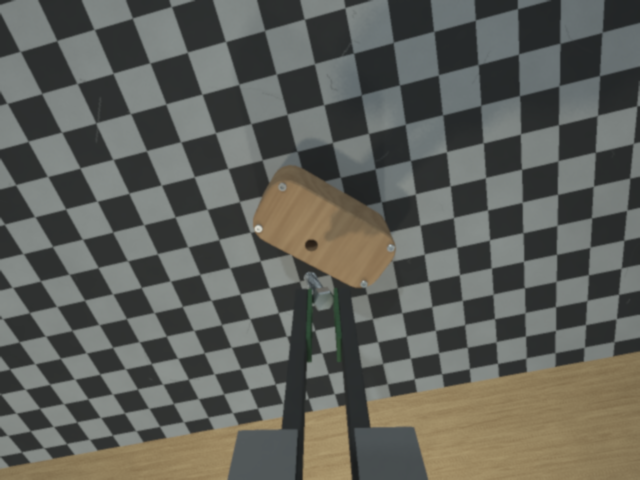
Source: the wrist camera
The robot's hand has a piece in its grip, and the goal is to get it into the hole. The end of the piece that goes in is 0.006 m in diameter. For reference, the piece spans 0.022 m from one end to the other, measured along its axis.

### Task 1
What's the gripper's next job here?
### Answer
Swing the piece's tail end 19 degrees to the left, pivoting on its tip. Move the piece 6 mm nearer to the camera. Then push it straight in.
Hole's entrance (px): (311, 245)
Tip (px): (309, 277)
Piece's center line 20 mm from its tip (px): (323, 299)
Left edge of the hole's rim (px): (304, 245)
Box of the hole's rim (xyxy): [304, 239, 318, 251]
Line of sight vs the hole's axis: 25 degrees
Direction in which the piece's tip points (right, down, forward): [-0.33, -0.41, 0.85]
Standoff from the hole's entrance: 24 mm
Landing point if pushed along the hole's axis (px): (310, 254)
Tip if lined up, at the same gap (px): (310, 266)
